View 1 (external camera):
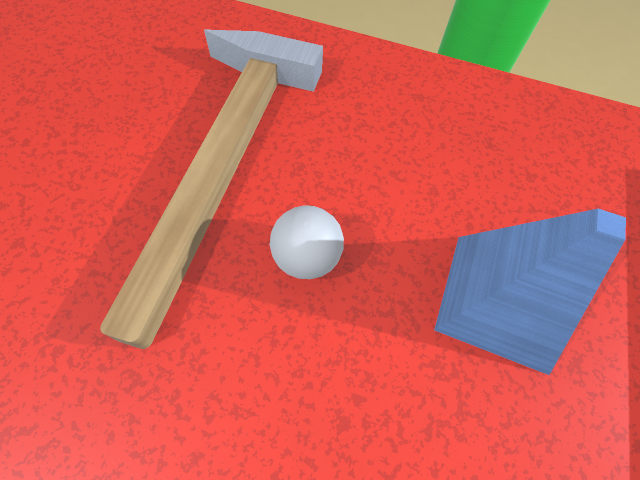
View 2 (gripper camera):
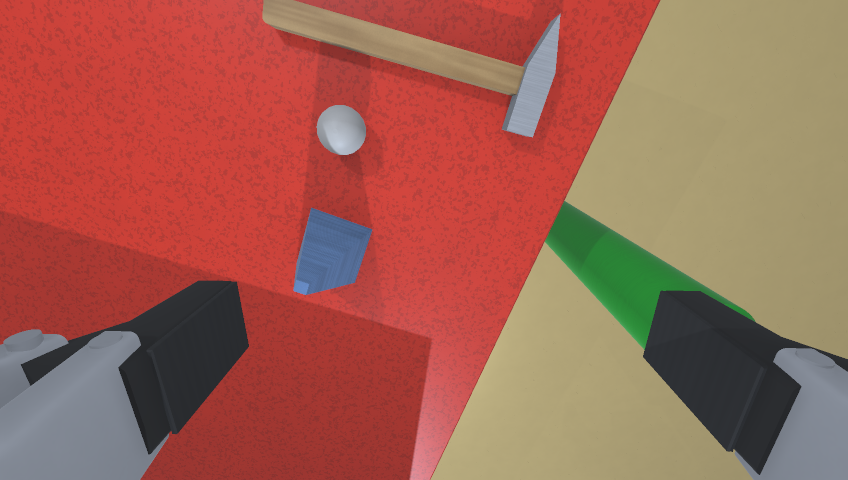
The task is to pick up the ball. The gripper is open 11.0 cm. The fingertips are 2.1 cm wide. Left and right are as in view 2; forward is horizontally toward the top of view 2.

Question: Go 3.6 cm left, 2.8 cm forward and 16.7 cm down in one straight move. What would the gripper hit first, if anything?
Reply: Nothing
